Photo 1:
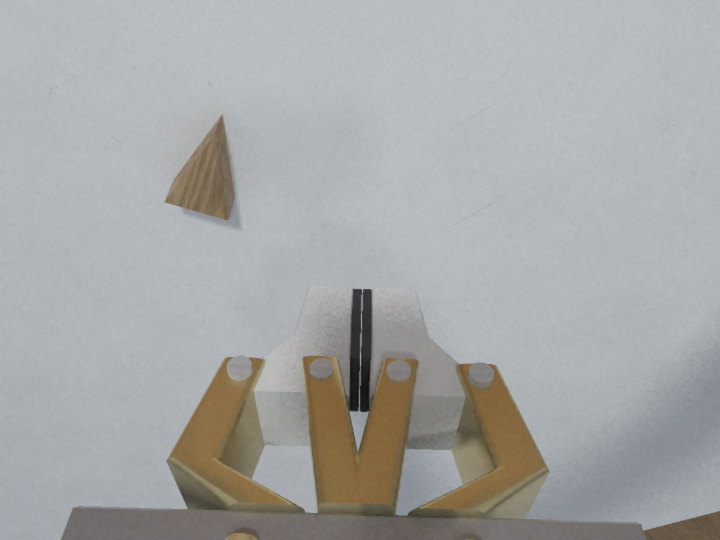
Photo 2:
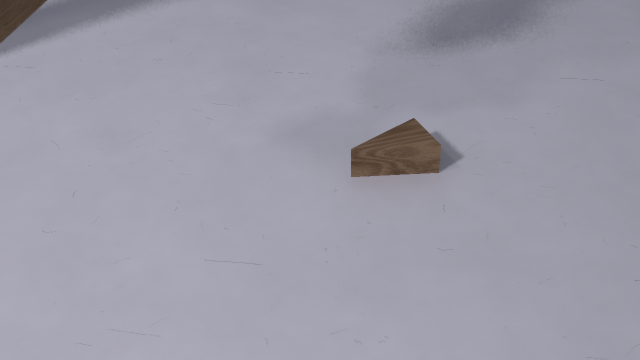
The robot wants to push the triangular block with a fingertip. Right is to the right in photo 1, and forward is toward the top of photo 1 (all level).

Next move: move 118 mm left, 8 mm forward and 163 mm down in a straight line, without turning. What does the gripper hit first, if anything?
Nothing
